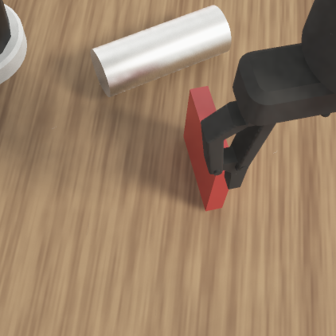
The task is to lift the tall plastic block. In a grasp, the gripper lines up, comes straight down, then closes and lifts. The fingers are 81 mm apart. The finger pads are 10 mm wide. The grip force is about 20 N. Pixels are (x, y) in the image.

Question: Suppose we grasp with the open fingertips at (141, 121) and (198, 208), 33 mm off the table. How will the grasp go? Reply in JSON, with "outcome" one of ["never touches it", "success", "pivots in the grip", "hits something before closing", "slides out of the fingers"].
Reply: {"outcome": "never touches it"}
